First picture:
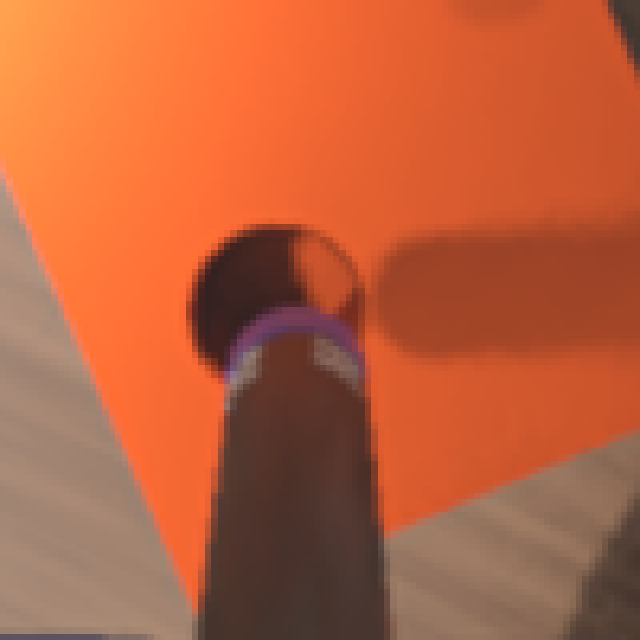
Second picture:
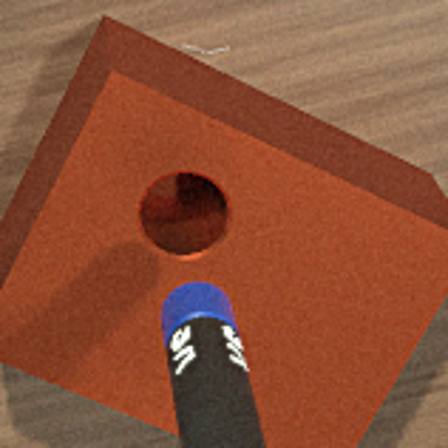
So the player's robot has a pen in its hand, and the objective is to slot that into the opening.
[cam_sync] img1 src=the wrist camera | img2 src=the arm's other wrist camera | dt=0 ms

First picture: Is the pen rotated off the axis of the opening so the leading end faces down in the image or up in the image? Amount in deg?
2 degrees down

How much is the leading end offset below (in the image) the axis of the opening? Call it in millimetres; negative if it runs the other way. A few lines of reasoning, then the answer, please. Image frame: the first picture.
Leading end at (297, 372), opening at (277, 312)
Gap along the axis ≈ 22.8 mm
Pushed straight in, it lands at (306, 293)
Its miss has a component of 19.2 px up in the image
Scale that way ≈ 16.51 px/mm
Offset = 19.2 / 16.51 = 1.2 mm
So: -1.2

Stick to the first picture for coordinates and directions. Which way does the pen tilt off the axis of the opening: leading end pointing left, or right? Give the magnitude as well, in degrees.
1 degree left

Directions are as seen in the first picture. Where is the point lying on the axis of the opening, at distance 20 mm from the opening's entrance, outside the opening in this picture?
(266, 383)

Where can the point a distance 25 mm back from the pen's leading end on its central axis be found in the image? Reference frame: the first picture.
(296, 468)

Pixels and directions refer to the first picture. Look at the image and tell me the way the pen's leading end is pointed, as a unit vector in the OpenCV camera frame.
[0.01, 0.00, 1.00]

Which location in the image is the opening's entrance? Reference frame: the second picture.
(184, 215)

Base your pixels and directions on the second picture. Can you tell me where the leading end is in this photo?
(195, 310)

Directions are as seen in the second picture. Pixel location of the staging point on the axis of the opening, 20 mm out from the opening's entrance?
(199, 281)

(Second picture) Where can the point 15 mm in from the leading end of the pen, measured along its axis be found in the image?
(209, 378)

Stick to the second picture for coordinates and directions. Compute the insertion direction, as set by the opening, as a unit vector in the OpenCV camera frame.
[-0.13, -0.38, 0.92]

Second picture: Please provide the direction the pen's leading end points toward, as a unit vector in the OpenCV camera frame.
[-0.13, -0.41, 0.90]

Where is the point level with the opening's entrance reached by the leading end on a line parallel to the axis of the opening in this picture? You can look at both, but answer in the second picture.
(179, 232)

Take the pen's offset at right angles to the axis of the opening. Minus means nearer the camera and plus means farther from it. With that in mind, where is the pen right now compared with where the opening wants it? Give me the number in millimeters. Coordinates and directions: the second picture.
+1.9 mm
